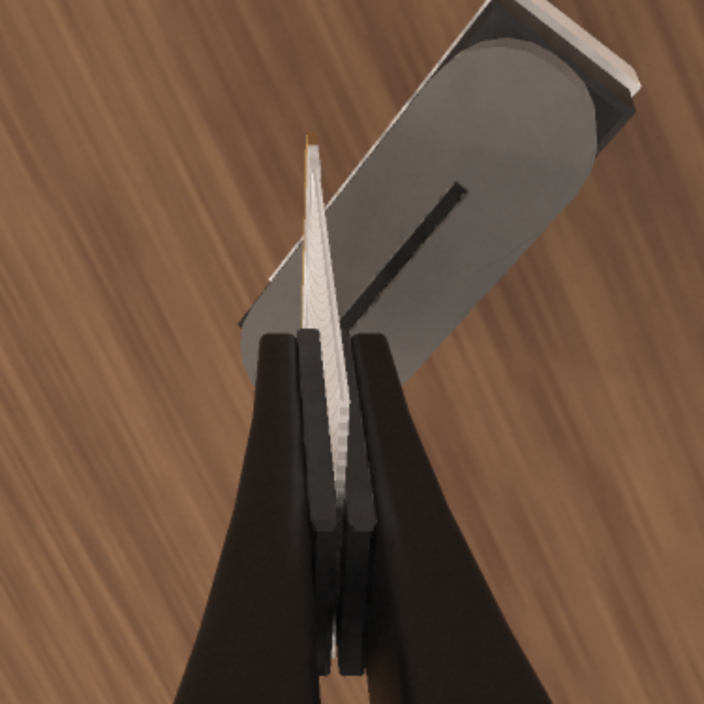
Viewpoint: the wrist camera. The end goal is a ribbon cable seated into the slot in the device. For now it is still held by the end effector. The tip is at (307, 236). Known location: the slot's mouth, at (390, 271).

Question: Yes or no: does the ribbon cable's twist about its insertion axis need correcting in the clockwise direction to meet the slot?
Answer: Yes

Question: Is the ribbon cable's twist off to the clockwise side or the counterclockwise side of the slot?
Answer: counterclockwise

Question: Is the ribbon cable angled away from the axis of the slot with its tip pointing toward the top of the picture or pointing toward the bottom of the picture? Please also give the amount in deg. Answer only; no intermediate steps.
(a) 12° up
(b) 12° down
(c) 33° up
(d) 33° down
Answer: a

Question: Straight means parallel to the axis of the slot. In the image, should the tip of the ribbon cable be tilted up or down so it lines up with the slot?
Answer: down

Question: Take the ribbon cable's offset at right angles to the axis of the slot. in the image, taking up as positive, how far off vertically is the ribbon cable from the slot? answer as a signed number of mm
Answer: +5 mm

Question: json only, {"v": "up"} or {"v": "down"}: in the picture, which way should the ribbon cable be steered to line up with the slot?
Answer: {"v": "down"}

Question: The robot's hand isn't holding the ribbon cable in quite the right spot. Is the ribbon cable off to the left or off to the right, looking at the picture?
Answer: It's off to the left.

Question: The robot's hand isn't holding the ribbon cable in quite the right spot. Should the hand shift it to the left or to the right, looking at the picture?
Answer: It should shift it to the right.
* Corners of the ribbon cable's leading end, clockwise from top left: (306, 132), (315, 132), (309, 330), (300, 330)
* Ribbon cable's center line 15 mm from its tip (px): (314, 303)
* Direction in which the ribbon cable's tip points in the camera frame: [0.00, -0.51, 0.86]
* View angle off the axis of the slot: 20°
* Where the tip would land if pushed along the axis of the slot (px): (317, 226)
